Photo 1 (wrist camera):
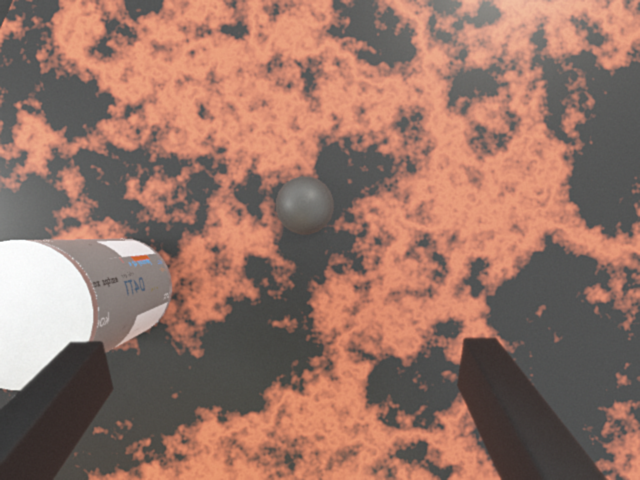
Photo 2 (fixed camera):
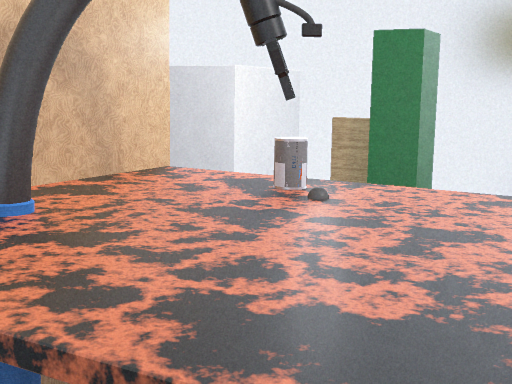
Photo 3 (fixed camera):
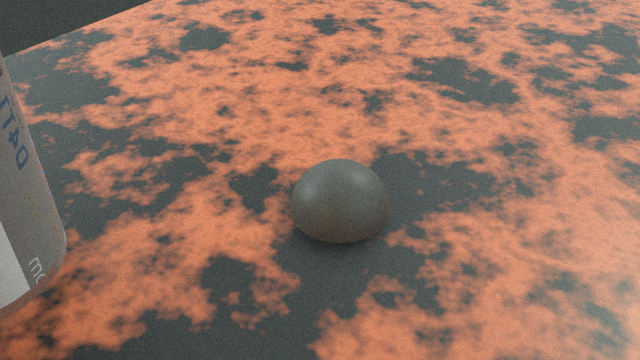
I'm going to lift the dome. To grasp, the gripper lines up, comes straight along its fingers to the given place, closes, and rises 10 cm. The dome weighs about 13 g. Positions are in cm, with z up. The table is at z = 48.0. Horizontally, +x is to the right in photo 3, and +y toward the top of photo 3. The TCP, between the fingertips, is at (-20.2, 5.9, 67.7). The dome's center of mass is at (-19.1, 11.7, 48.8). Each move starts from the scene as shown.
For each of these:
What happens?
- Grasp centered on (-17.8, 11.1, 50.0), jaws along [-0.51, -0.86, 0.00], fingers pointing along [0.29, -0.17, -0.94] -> It slips out of the fingers as they lift.
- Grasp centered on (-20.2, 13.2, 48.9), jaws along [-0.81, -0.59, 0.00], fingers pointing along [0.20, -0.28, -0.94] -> It slips out of the fingers as they lift.
